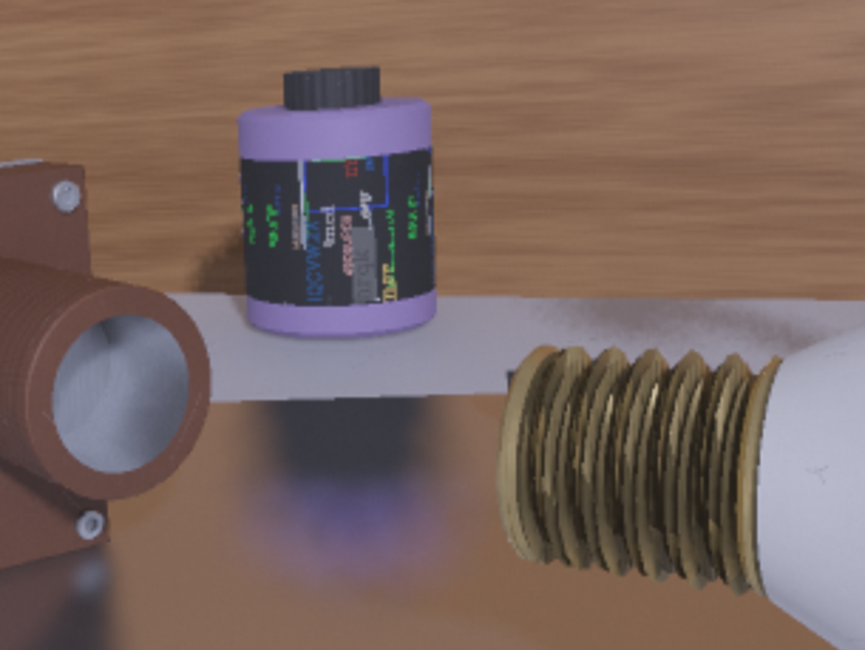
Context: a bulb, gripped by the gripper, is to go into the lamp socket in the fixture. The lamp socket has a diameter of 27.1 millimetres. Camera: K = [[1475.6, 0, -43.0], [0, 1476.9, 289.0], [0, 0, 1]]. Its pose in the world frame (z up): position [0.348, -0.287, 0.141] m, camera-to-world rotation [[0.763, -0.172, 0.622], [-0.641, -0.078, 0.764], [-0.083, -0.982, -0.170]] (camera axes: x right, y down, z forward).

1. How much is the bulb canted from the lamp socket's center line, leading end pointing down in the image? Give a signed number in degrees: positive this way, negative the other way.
10
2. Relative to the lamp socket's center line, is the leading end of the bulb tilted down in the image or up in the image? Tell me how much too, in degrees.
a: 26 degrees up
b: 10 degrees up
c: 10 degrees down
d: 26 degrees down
c
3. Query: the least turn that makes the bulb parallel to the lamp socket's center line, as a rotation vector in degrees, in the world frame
[0, 0, -25]
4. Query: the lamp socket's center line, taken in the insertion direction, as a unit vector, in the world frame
[0.25, 0.97, 0.00]
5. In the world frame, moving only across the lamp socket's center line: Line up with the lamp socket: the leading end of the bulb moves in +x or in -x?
-x
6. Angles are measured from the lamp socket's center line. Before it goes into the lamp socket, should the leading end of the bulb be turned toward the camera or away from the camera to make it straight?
away
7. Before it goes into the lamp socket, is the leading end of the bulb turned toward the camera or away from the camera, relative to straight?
toward
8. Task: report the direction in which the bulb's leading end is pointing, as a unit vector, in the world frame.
[-0.18, 0.98, -0.01]
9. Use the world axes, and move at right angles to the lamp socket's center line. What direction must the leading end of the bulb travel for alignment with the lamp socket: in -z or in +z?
-z
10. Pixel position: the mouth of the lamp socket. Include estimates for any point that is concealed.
(122, 394)
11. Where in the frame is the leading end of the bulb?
(532, 451)
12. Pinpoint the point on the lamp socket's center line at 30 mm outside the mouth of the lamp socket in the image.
(228, 430)
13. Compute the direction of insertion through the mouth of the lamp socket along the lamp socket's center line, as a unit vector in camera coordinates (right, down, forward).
[-0.43, -0.12, 0.89]
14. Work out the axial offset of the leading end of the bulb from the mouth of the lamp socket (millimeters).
87
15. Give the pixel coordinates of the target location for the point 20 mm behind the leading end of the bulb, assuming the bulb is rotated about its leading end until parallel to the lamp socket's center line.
(683, 493)
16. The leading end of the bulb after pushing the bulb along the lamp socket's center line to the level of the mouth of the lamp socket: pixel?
(131, 340)
